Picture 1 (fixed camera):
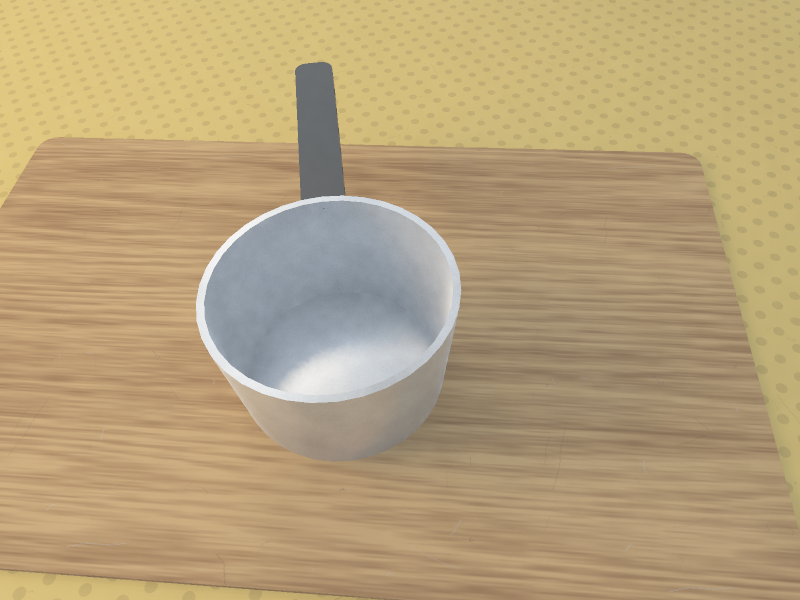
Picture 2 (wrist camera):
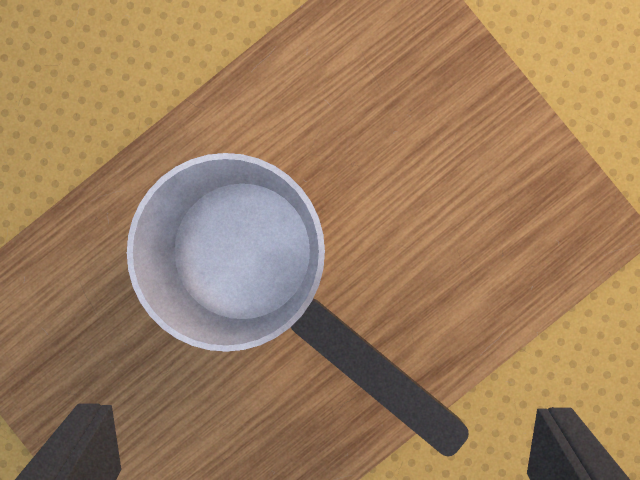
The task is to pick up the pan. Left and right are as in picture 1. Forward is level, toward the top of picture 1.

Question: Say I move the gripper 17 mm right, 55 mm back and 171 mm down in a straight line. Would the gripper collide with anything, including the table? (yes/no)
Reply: no
